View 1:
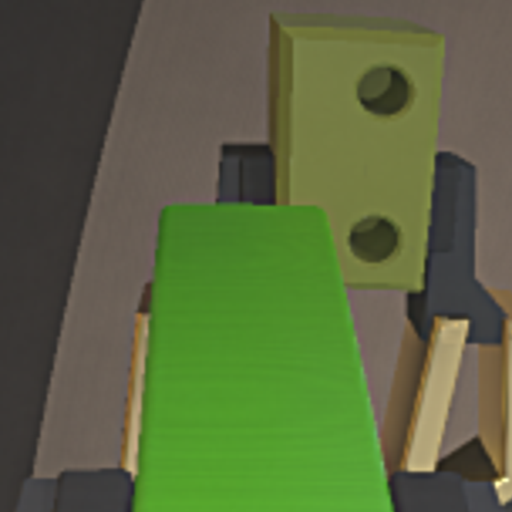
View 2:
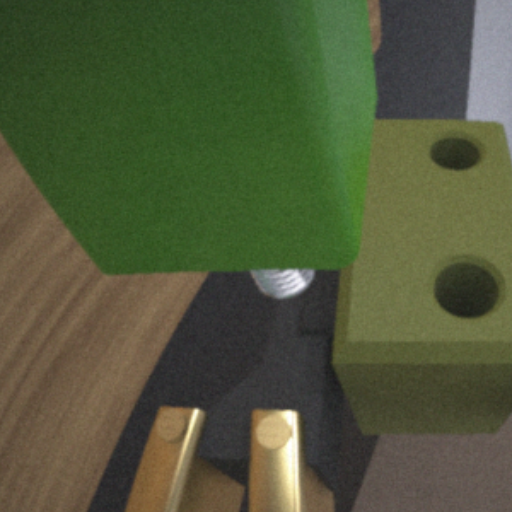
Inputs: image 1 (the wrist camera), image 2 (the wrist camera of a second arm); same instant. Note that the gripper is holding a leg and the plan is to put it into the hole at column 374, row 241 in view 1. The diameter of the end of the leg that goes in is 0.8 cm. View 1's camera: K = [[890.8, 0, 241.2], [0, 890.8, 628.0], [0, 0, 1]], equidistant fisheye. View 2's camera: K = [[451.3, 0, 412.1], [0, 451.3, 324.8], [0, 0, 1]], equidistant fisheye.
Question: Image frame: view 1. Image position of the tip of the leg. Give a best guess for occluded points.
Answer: (240, 241)
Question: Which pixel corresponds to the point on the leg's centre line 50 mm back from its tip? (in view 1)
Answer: (247, 366)
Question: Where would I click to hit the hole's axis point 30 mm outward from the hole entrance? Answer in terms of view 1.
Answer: (403, 304)
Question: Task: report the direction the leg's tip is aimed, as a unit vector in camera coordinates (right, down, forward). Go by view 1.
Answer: [-0.02, -0.69, 0.73]
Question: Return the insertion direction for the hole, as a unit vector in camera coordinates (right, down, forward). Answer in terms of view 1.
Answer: [-0.02, -0.69, 0.73]
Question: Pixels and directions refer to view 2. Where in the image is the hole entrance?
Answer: (467, 286)
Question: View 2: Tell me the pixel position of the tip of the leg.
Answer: (285, 275)
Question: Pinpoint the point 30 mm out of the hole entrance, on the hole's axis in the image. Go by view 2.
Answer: (501, 91)
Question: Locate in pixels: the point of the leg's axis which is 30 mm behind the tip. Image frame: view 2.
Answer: (211, 78)
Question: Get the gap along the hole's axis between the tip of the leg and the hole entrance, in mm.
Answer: 2.4 mm
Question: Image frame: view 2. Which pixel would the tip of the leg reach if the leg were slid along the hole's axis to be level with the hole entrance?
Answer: (290, 284)
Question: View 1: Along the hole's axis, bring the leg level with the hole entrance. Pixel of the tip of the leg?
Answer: (239, 237)
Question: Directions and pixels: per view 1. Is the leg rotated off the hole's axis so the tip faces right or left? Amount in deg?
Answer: 0.0°
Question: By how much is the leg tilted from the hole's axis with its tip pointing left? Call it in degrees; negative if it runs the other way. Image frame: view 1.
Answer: 0.0
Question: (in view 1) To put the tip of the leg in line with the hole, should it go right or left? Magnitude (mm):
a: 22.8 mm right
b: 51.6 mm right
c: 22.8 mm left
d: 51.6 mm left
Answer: a
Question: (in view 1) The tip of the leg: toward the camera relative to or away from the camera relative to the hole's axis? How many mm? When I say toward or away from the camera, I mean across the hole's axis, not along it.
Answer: toward, 7.0 mm
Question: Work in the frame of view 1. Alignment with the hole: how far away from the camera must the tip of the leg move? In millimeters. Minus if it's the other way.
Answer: 7.0
